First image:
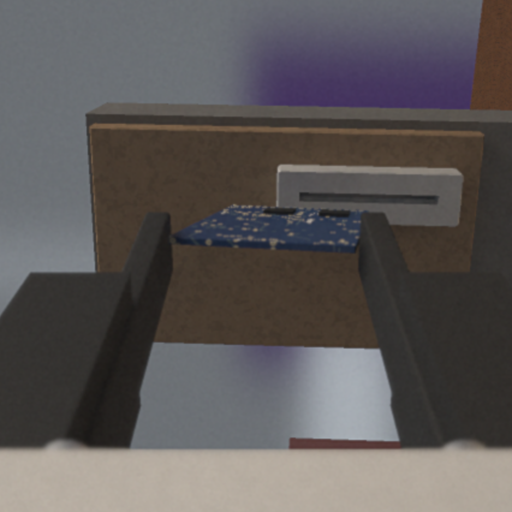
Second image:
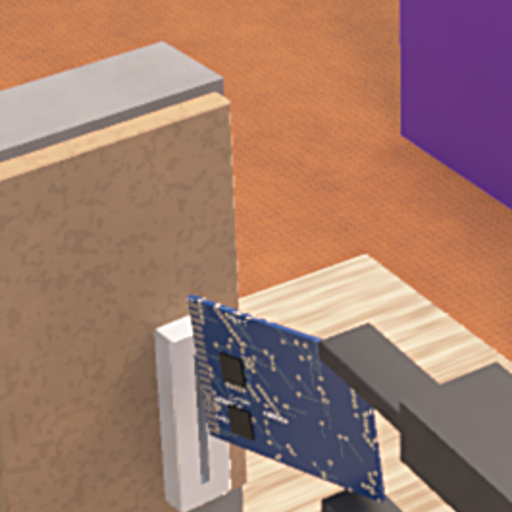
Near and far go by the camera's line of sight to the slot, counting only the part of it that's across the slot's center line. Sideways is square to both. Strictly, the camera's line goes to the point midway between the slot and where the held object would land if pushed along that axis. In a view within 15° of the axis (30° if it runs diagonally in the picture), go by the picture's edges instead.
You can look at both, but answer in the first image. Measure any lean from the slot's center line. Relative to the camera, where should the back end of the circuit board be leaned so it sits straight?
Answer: Away from the camera
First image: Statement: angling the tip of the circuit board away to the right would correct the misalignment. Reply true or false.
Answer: false
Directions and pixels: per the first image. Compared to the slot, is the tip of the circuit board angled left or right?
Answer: Right.
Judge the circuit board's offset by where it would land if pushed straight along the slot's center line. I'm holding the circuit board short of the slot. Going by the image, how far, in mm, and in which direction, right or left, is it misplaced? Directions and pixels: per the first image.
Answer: 19.3 mm, left
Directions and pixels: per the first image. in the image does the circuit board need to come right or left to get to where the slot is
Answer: right
